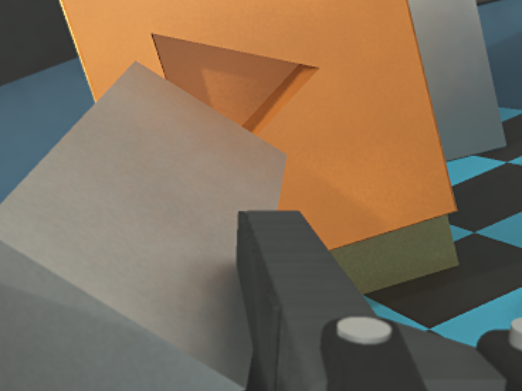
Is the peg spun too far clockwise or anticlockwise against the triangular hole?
clockwise
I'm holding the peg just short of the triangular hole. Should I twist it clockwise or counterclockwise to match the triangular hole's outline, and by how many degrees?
Counterclockwise, 18.8 degrees.
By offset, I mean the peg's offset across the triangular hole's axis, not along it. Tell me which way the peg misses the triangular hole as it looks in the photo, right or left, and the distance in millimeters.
Left, 10.6 millimeters
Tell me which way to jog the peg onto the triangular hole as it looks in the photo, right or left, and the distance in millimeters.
Right, 10.6 millimeters
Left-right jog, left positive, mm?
-10.6 mm
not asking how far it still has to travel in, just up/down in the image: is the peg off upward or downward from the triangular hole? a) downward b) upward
a
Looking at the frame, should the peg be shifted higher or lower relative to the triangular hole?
Higher
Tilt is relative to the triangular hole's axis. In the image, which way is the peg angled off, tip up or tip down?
Tip up
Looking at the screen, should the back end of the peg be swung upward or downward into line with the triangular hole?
upward
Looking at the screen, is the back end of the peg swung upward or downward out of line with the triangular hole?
downward
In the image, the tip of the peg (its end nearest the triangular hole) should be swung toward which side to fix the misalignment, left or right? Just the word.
left
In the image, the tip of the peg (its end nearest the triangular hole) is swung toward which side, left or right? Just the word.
right
